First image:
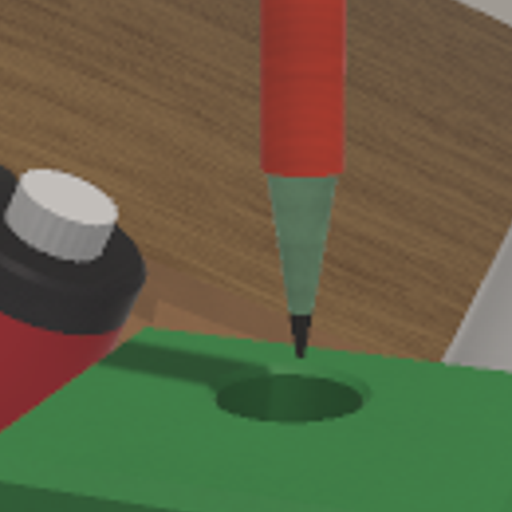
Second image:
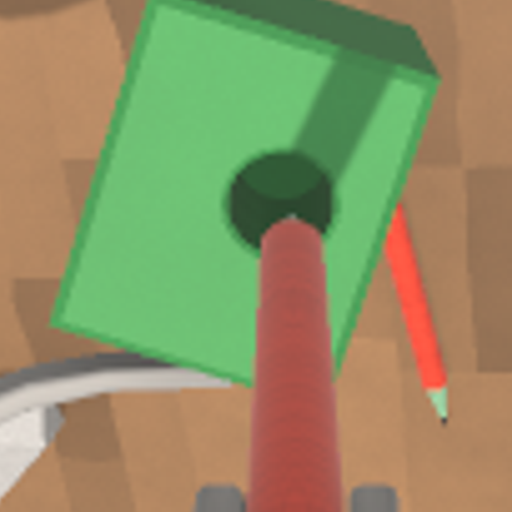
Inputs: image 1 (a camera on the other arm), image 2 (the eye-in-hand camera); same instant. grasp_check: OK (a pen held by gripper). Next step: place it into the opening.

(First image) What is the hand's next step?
It's lined up and straight, so push it straight in.

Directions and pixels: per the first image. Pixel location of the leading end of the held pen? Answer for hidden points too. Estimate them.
(300, 357)

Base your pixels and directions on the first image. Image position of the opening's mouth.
(289, 391)

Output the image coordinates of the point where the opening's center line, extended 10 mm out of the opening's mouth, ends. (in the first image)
(290, 280)

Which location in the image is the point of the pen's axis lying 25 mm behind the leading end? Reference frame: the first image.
(302, 69)

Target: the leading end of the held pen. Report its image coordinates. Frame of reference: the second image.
(291, 217)

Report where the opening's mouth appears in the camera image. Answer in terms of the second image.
(281, 205)

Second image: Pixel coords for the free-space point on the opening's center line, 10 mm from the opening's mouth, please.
(280, 223)

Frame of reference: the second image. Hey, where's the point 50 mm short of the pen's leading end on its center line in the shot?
(293, 334)

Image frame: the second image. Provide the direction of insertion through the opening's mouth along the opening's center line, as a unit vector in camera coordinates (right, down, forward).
[0.06, -0.30, 0.95]

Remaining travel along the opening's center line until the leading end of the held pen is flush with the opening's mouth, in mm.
2.8 mm

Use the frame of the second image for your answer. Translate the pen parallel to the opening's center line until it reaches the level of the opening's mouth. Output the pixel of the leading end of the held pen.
(291, 212)

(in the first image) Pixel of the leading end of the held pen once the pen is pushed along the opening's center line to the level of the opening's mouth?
(300, 386)
